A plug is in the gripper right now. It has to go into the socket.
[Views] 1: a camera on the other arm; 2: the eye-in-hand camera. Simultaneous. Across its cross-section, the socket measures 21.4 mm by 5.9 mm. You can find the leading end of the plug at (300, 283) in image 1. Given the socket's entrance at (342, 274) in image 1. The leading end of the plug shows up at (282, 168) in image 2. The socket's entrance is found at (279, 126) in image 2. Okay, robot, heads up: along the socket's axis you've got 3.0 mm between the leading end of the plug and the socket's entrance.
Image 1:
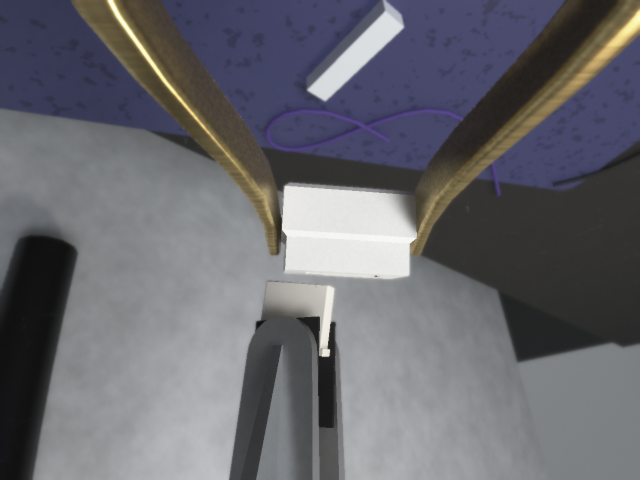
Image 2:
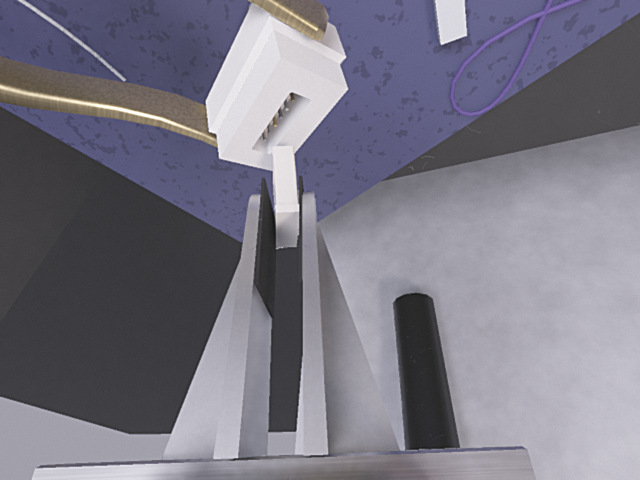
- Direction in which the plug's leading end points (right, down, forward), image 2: [-0.11, -0.92, 0.38]
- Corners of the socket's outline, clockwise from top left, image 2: (290, 91), (311, 99), (269, 154), (250, 149)
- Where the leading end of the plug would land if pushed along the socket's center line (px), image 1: (300, 274)
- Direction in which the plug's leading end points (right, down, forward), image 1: [0.12, -0.97, 0.22]
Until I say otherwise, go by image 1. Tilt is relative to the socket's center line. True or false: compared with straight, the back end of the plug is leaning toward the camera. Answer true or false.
true
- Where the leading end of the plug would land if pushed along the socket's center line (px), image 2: (280, 160)
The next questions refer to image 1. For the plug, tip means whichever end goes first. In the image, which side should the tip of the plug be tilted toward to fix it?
Left
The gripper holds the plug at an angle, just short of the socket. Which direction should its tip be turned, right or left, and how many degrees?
Left, 5 degrees
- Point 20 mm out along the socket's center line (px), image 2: (293, 190)
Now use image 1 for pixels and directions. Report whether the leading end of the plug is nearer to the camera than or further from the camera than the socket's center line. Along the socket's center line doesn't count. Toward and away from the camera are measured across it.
Further
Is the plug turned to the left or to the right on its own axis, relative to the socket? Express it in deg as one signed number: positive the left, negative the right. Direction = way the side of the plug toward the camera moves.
29
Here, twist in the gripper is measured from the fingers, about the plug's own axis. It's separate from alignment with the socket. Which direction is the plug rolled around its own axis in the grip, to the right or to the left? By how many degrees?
Right, 8 degrees
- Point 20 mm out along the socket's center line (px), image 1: (339, 344)
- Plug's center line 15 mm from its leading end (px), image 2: (285, 214)
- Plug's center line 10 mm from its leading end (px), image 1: (295, 316)
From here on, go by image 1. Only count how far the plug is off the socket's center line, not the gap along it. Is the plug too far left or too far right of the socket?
left
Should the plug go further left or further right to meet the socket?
right
